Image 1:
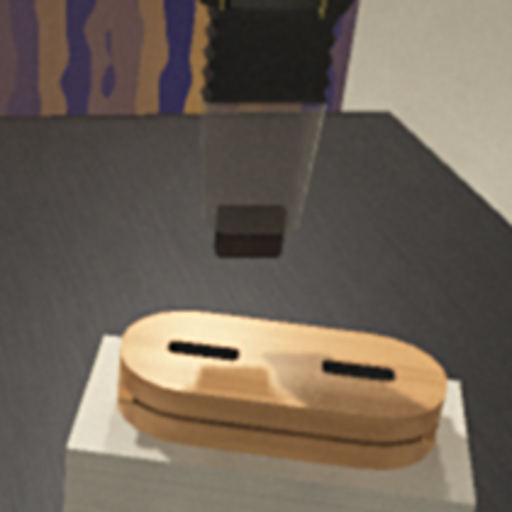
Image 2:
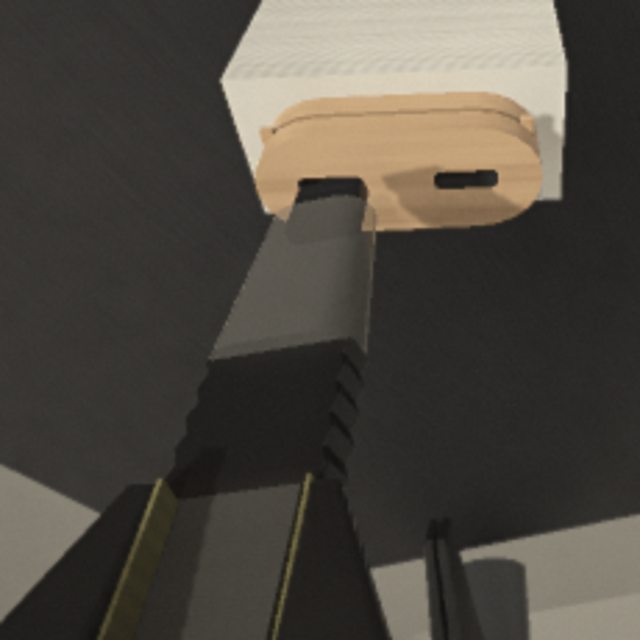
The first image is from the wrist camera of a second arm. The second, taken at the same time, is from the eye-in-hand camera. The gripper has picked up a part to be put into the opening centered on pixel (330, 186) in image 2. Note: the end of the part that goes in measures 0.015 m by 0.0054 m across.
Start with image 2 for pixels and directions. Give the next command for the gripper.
Turn the part 14 deg clockwise, as seen from its back end. Shift the part 0.8 mm left and 18.3 mm farther from the camera. Then guide it straight in.
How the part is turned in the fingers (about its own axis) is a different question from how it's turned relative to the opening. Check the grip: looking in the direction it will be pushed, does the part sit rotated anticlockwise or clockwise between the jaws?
It sits rotated anticlockwise between the jaws.
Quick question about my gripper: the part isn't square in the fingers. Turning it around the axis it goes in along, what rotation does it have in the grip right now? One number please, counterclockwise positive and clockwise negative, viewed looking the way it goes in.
14°
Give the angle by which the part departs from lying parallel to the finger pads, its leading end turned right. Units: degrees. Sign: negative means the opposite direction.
0
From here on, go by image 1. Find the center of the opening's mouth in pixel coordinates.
(203, 350)
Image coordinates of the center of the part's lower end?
(247, 253)
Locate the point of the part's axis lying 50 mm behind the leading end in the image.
(271, 23)
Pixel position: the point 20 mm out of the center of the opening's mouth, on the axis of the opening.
(213, 267)
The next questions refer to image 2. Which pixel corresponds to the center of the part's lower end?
(333, 190)
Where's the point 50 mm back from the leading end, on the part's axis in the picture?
(259, 468)
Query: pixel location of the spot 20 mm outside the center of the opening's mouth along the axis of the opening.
(313, 257)
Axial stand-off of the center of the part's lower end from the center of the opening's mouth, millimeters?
16.2 mm
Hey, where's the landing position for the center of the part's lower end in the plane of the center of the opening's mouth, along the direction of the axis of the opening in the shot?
(346, 134)
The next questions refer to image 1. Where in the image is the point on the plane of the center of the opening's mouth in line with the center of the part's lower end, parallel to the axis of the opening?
(238, 317)
